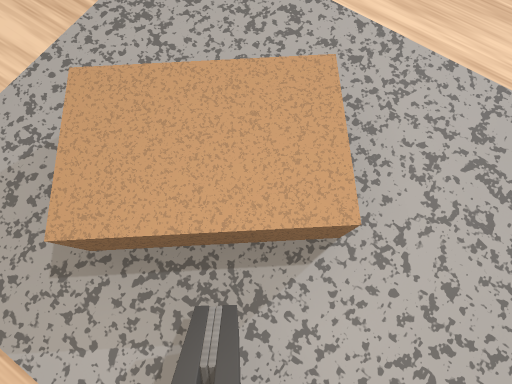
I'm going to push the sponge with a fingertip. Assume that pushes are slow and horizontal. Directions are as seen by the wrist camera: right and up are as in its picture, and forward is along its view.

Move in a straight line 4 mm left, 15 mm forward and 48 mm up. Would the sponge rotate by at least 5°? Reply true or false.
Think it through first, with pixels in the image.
The push goes from [217, 321] to [213, 193].
In the image, it goes mostly up.
The center of mass is at [209, 155]. Projected to the push's height, it's at [210, 160].
The push's line passes through the center of mass.
Pushing up, through the center of mass, slides it with almost no turn.
Answer: false
